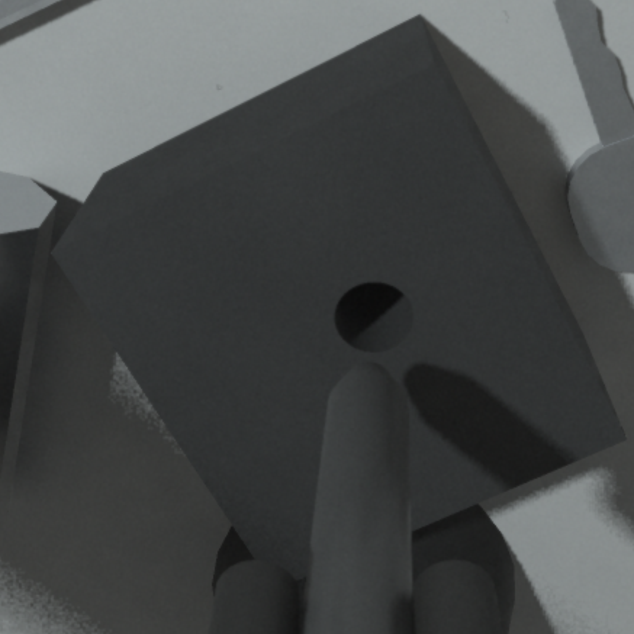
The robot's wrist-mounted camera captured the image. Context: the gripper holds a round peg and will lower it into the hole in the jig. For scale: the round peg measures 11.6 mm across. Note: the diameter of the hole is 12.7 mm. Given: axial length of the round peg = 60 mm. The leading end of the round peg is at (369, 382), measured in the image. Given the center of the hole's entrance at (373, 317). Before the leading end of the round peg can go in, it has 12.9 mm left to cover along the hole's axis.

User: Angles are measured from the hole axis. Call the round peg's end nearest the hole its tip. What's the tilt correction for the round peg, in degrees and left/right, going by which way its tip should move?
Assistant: 2.3° left
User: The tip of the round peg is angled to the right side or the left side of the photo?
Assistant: It is angled to the right side.
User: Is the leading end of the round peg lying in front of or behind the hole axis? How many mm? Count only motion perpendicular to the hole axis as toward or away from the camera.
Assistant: 3.4 mm behind
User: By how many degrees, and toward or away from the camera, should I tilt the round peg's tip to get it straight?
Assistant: 2.5 degrees, toward the camera.
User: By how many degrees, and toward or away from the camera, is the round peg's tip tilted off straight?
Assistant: 2.5 degrees, away from the camera.
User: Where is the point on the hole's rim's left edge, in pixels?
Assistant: (334, 318)
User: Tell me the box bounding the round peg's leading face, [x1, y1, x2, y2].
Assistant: [347, 361, 391, 401]
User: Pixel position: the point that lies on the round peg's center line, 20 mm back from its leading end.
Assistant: (365, 464)
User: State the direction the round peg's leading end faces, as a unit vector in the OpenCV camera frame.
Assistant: [0.04, -0.25, 0.97]
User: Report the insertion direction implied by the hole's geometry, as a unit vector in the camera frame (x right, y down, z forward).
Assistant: [0.00, -0.29, 0.96]
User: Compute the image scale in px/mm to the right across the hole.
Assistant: 6.2
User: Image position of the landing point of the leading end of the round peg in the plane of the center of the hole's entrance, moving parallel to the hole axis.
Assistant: (368, 336)
